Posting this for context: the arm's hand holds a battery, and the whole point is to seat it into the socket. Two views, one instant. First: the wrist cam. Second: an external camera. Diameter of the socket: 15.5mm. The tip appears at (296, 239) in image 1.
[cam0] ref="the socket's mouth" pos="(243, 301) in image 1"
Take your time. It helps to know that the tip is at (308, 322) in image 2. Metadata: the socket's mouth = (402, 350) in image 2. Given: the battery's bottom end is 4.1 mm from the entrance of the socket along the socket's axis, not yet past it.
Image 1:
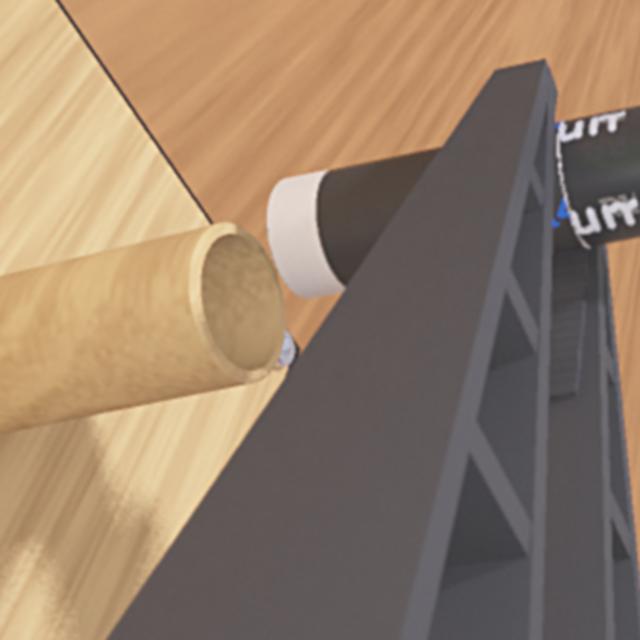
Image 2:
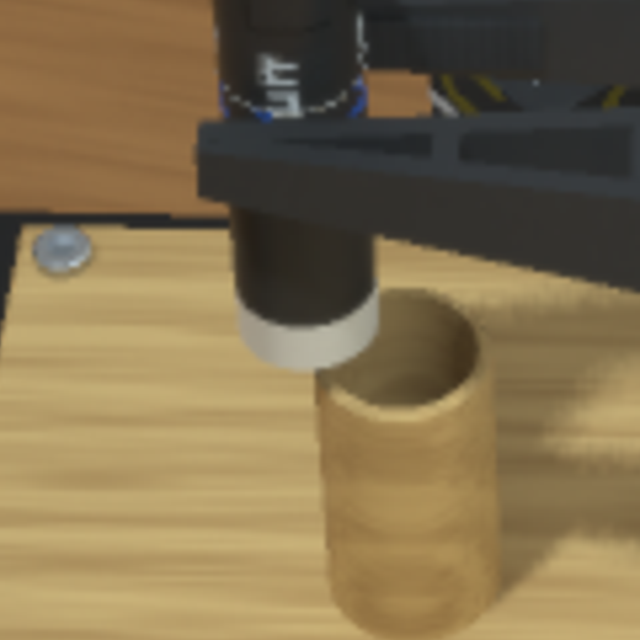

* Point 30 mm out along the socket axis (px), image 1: (493, 246)
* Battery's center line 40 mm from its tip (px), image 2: (288, 19)
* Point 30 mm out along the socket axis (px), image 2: (389, 137)
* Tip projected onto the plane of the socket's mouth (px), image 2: (310, 350)
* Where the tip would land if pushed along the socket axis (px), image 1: (266, 246)

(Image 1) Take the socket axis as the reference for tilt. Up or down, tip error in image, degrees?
Up 2°

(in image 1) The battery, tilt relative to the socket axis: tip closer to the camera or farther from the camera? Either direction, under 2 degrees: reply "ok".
ok

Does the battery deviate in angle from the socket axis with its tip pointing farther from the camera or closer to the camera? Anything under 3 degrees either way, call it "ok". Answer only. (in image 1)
ok

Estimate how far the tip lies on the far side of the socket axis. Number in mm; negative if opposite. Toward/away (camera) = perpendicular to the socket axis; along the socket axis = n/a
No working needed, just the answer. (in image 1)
7.4

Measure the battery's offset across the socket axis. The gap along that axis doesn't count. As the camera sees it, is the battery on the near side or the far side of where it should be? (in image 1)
the far side
